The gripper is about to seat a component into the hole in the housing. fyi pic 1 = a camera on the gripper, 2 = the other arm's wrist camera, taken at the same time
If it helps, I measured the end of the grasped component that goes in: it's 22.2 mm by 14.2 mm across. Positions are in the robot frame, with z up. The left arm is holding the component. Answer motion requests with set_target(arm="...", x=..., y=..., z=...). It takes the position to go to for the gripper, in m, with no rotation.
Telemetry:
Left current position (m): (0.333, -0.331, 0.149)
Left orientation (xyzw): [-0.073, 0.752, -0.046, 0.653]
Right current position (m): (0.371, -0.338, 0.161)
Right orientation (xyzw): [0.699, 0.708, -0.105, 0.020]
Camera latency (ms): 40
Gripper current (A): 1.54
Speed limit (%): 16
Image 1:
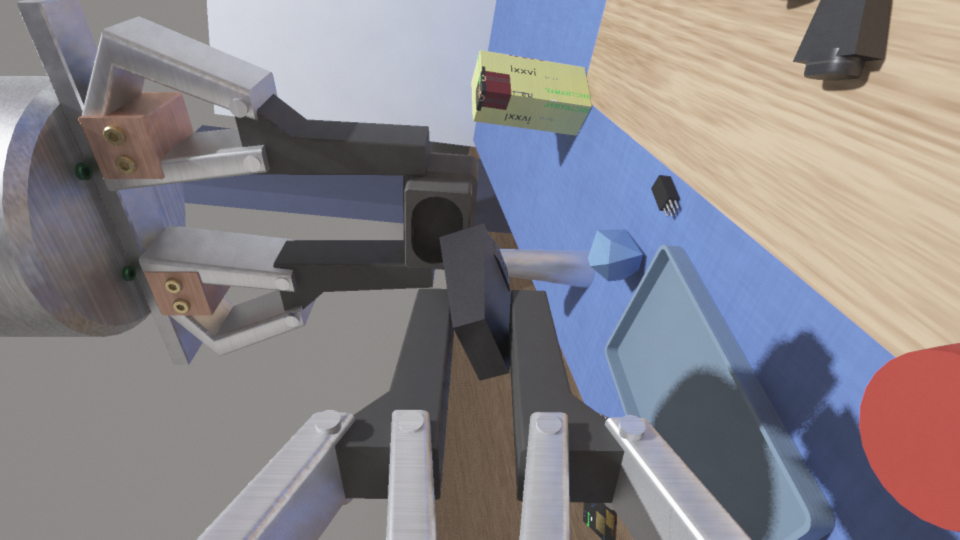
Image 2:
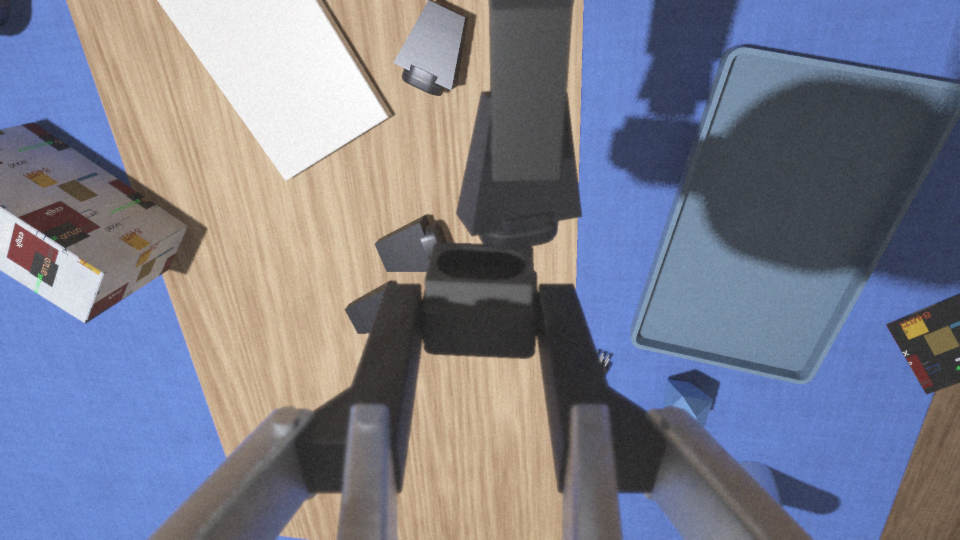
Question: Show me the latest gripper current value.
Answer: 1.54 A
